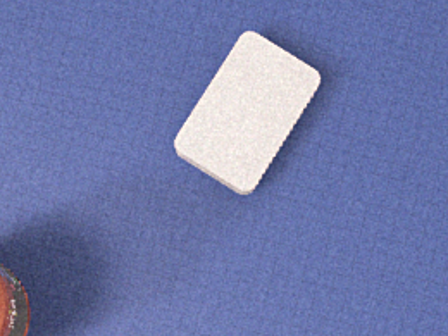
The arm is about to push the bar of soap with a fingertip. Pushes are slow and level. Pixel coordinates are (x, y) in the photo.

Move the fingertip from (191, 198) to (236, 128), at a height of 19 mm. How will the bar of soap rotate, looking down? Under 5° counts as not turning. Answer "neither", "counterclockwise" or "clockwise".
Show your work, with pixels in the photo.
In the photo, it goes mostly up.
The center of mass is at (247, 113).
The push's line passes through the center of mass.
Pushing up, through the center of mass, slides it with almost no turn.
Answer: neither
